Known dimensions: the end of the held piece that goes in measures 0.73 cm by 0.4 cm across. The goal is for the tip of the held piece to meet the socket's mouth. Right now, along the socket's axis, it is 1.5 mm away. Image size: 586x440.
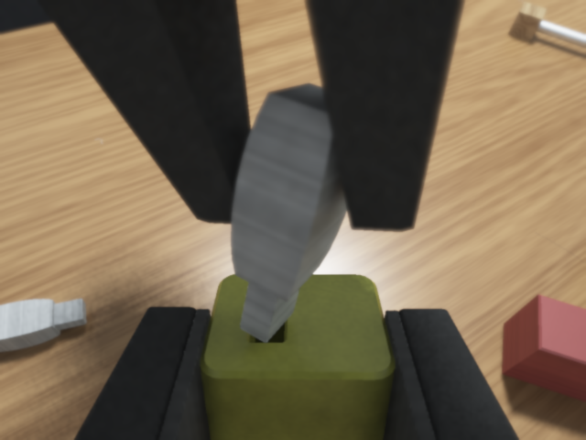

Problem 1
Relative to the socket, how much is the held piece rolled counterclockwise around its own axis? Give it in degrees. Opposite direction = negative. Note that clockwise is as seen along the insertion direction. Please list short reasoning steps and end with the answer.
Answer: Across its tip, its midline runs from [254, 313] to [280, 328]
Matched to the socket, that would run from [251, 318] to [282, 323]
So it's rolled about 28° clockwise
Answer: -28

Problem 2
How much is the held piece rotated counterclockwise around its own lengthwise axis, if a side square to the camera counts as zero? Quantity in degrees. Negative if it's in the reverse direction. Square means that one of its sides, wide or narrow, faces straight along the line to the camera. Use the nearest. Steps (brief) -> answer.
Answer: Across its tip, its midline runs from [254, 313] to [280, 328]
Square to the camera, that would run from [252, 317] to [282, 324]
So it's rolled about 22° clockwise
Answer: -22

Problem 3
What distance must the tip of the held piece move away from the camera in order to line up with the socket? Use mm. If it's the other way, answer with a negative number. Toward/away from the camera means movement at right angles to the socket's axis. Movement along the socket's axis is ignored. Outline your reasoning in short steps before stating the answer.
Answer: Tip at [267, 320], socket at [267, 319]
Gap along the axis ≈ 1.5 mm
Pushed straight in, it lands at [267, 329]
Its miss has a component of 9.9 px toward the camera
Scale that way ≈ 5.23 px/mm
Offset = 9.9 / 5.23 = 1.9 mm
Answer: 1.9

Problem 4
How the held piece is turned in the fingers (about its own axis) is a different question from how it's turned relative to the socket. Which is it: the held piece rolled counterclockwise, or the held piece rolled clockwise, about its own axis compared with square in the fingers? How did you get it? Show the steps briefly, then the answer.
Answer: Across its tip, its midline runs from [254, 313] to [280, 328]
Square in the fingers, that would run from [253, 314] to [281, 326]
So it's rolled about 7° clockwise
Answer: Clockwise

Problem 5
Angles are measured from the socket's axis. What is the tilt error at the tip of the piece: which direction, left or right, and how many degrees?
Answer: Left, 12°

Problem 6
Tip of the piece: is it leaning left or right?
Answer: Left.

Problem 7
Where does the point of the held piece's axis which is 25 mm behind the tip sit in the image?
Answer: [310, 139]

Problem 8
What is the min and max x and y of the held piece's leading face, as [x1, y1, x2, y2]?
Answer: [238, 299, 293, 344]

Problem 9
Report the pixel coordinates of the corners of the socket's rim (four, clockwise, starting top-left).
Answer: [253, 300], [285, 300], [284, 340], [248, 340]

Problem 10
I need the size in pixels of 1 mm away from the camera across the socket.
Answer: 5.1

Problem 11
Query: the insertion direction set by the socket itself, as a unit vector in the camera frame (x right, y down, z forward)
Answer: [0.00, 0.87, 0.50]

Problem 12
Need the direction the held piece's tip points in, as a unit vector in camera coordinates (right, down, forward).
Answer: [-0.21, 0.85, 0.49]

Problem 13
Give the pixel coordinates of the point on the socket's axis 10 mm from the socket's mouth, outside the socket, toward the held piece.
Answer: [265, 258]

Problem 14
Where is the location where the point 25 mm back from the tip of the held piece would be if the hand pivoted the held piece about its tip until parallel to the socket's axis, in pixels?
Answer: [260, 134]
